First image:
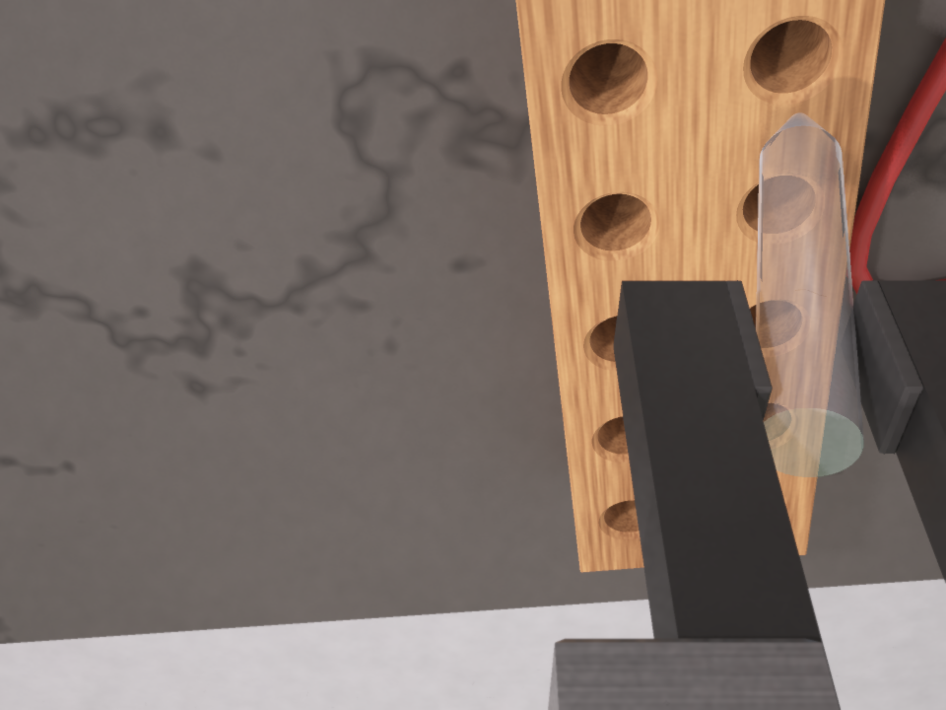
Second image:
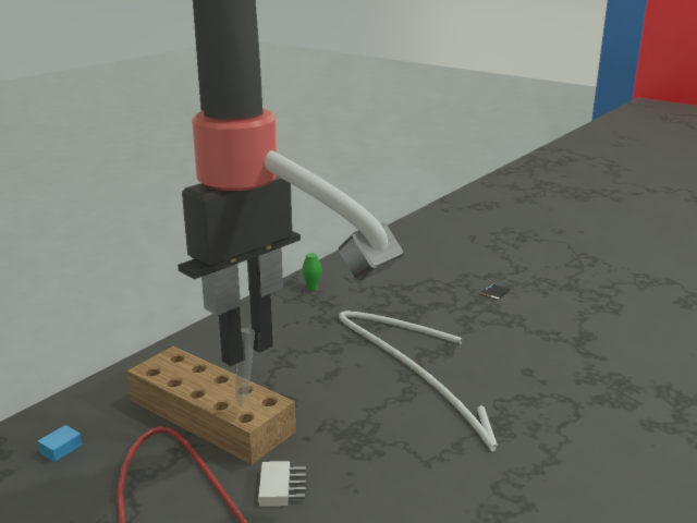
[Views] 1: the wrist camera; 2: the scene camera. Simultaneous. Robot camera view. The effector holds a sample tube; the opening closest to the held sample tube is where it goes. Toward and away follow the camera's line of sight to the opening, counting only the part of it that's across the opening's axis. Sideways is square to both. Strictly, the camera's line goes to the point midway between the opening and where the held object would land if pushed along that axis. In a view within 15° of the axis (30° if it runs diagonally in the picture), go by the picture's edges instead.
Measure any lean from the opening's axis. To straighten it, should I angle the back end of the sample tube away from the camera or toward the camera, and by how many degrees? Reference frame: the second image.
Toward the camera, 8 degrees

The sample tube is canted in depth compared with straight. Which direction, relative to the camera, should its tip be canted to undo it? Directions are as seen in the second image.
Away from the camera

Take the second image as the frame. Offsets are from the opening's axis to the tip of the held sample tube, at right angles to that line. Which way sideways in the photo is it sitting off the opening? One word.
left

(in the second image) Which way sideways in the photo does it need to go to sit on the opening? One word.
right

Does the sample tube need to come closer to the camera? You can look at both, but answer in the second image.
Yes.

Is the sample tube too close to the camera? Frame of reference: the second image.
No.

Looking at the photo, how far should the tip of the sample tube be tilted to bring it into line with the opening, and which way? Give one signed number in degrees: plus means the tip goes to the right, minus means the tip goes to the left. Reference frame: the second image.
8°
